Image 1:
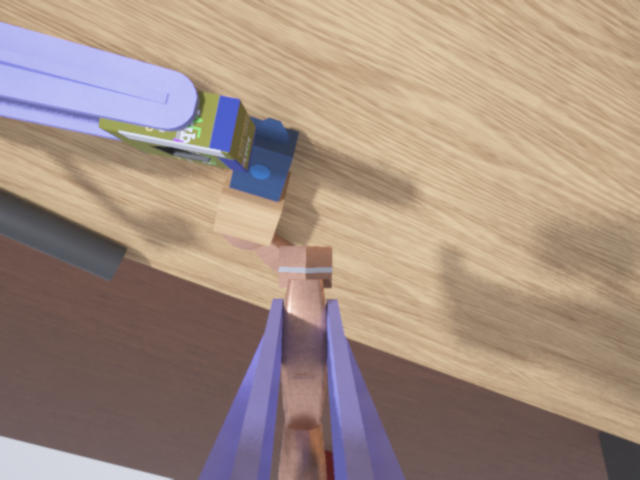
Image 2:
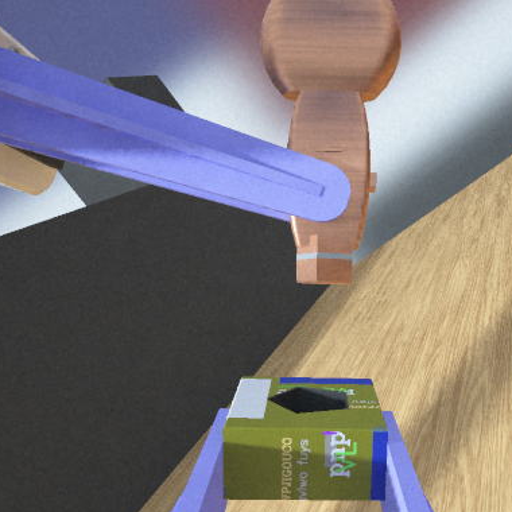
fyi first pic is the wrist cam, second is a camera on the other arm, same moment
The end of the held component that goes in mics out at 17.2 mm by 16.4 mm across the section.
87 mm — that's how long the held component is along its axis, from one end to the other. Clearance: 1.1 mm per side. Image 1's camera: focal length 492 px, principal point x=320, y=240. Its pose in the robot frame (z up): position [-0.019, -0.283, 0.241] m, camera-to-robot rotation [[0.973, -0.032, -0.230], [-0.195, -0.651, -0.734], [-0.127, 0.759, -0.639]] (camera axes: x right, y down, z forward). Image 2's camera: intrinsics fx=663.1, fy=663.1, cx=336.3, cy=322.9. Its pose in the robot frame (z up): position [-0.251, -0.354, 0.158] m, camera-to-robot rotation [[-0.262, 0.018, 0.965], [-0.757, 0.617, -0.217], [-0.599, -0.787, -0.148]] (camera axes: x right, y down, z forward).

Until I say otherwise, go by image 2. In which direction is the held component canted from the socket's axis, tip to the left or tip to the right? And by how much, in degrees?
right, 0.4°
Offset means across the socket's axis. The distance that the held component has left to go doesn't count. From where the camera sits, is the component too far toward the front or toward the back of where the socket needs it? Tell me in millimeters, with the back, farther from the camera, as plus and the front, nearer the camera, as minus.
+45 mm
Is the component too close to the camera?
No.
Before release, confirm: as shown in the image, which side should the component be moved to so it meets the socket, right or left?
Left
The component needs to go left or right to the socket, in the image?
Left
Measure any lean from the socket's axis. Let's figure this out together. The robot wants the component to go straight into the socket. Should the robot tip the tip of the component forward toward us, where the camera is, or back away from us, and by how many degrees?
Back away from us, 10.5 degrees.
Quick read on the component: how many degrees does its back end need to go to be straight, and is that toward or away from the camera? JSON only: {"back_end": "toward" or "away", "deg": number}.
{"back_end": "toward", "deg": 10.5}
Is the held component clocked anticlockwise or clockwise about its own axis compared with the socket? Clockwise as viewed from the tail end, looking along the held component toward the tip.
clockwise
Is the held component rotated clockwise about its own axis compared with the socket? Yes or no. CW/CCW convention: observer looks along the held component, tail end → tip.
yes
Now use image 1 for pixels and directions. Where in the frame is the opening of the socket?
x=183, y=153
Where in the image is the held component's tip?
x=306, y=246
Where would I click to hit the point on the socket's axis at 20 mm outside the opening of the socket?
x=170, y=214
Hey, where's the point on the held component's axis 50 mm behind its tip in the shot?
x=303, y=399
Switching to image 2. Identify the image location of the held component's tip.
x=326, y=283
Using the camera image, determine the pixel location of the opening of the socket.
x=311, y=399
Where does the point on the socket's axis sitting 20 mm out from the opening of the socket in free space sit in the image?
x=313, y=316
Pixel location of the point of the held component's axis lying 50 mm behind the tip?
x=329, y=113
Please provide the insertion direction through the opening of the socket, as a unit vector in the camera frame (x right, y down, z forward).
[-0.03, 0.98, 0.20]
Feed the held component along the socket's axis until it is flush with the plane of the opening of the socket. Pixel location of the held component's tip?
x=325, y=353
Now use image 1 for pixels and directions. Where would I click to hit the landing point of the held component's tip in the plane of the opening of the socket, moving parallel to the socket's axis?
x=318, y=182
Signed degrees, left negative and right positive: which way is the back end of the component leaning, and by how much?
+10.3°
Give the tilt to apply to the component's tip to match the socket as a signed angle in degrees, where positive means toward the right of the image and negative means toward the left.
+10.3°
